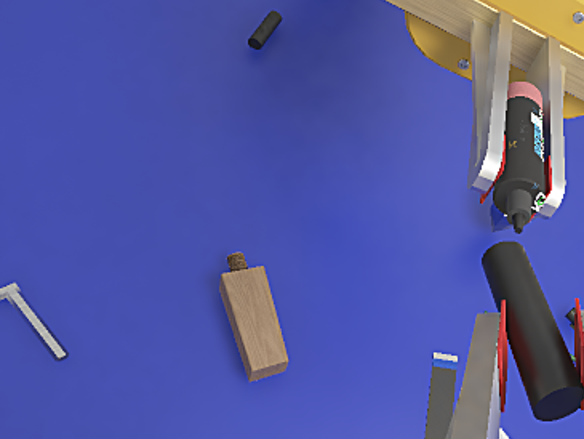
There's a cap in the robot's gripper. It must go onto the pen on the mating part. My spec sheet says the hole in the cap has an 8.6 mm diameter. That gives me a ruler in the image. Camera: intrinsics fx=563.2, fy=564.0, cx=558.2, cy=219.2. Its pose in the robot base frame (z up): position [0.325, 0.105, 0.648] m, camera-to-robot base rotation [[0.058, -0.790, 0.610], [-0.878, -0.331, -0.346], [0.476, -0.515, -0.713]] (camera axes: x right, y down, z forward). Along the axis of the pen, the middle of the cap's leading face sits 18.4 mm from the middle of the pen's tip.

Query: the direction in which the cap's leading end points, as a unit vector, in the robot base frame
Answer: [0.91, 0.26, -0.33]
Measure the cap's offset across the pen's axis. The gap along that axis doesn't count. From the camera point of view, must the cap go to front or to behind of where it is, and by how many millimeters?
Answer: To behind, 8.4 mm
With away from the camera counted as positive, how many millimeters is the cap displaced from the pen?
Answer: -8.4 mm
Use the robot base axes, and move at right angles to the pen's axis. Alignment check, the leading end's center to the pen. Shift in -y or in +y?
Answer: -y
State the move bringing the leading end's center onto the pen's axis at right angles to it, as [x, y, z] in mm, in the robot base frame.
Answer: [-1.3, -6.8, -6.0]
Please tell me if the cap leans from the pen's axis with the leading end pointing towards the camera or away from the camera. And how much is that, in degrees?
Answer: Away, 1.5 degrees
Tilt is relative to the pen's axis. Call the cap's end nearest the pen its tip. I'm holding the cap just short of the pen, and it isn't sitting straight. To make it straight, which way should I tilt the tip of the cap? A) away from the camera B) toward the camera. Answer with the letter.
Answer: B
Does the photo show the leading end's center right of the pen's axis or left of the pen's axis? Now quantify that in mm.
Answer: Left, 3.7 mm
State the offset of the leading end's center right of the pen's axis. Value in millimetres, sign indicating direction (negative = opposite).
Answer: -3.7
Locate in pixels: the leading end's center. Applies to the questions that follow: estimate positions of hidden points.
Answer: [503, 257]
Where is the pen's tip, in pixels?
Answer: [518, 230]
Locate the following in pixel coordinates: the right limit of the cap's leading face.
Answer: [524, 253]
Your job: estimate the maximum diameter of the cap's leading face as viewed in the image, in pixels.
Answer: 45 px
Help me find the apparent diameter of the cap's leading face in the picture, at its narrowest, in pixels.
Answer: 31 px
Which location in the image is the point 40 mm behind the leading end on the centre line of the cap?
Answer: [558, 398]
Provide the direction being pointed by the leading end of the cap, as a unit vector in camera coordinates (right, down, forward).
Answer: [-0.33, -0.63, 0.70]
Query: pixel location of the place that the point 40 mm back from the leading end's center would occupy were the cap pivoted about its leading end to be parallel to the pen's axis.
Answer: [496, 409]
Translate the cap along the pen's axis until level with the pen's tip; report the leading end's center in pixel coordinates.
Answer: [505, 207]
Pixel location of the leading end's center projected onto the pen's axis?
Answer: [517, 280]
